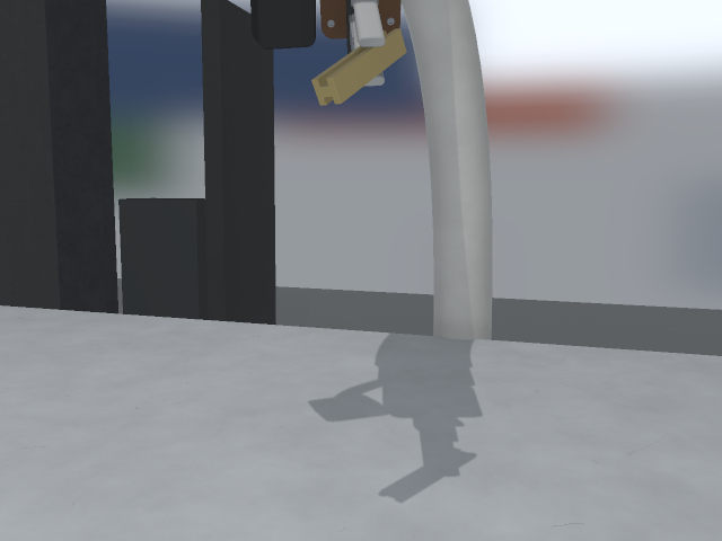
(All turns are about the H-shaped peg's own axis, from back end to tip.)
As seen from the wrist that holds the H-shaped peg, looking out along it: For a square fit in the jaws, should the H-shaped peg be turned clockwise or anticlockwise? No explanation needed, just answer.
Anticlockwise
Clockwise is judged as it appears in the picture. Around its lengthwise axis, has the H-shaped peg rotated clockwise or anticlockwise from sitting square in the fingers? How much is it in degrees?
Anticlockwise, 20 degrees
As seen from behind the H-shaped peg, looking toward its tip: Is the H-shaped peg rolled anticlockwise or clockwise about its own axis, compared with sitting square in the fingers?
Clockwise
